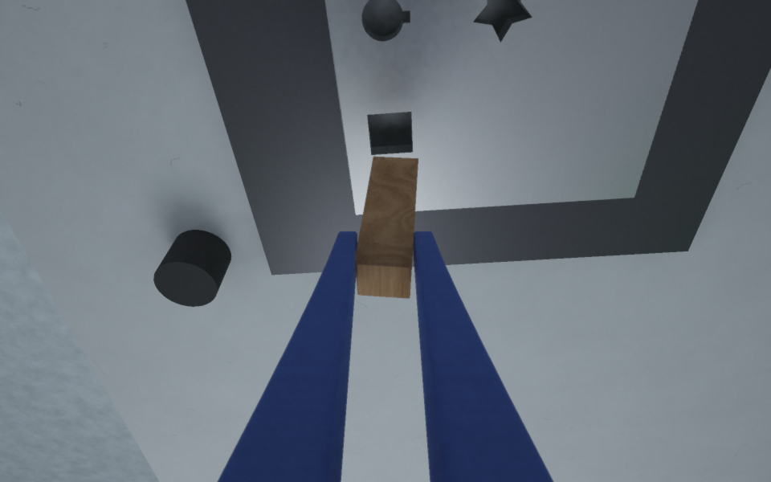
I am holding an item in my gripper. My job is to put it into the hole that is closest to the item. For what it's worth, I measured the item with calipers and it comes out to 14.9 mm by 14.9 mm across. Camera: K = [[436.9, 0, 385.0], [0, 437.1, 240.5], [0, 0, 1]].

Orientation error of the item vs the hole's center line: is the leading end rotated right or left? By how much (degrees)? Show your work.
Leading end at (395, 174)
30 mm back along its center line: (388, 237)
If it were straight, that would be at (397, 225)
The difference has a component of 10.2 px left
At about 3.44 px/mm, that's 10.2 / 3.44 = 3.0 mm
Its tail end leans asin(3.0 / 30) = 6° that way, so its leading end points right
Answer: 6° right
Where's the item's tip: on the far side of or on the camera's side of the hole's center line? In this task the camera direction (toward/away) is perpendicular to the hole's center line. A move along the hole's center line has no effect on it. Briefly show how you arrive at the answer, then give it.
Leading end at (395, 174), hole at (390, 134)
Gap along the axis ≈ 29.6 mm
Pushed straight in, it lands at (394, 137)
Its miss has a component of 3.3 px away from the camera
Scale that way ≈ 2.38 px/mm
Offset = 3.3 / 2.38 = 1.4 mm
Answer: far side
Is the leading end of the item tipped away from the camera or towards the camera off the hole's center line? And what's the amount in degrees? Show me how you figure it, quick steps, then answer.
If it were straight, the item would be seen about 29° from end-on
It's seen about 38° from end-on
Its tail end leans 38 - 29 = 9° away from the camera, so its leading end points towards the camera
Answer: 9° towards
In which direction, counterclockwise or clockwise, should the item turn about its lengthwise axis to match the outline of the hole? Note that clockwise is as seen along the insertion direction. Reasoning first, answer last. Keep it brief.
Across its leading end, its midline runs from (376, 173) to (415, 175)
Matched to the hole, that would run from (376, 174) to (415, 173)
So it's rolled about 4° clockwise
Answer: counterclockwise
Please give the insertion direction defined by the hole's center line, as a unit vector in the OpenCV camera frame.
[0.00, -0.61, 0.79]
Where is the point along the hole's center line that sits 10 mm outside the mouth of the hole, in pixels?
(391, 145)
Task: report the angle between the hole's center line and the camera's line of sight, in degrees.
24
